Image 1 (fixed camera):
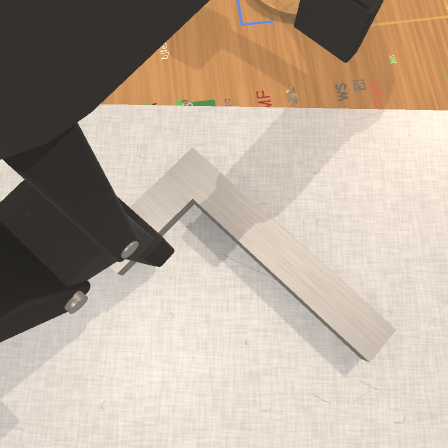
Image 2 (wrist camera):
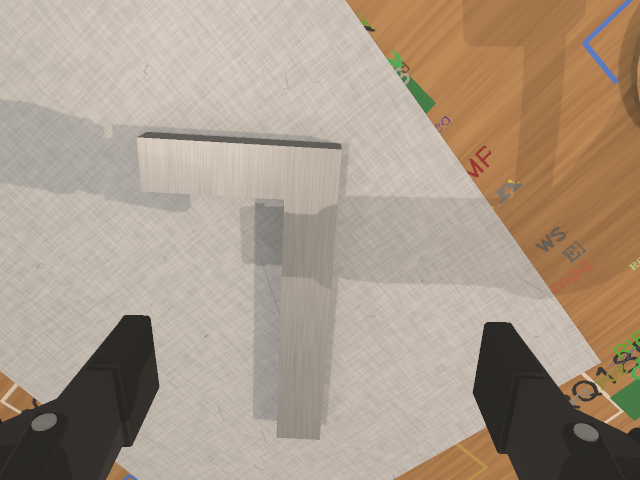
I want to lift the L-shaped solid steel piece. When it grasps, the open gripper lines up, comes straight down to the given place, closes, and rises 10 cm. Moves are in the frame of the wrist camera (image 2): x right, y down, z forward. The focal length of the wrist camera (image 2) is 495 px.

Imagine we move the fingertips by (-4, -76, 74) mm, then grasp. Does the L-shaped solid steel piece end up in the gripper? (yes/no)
no
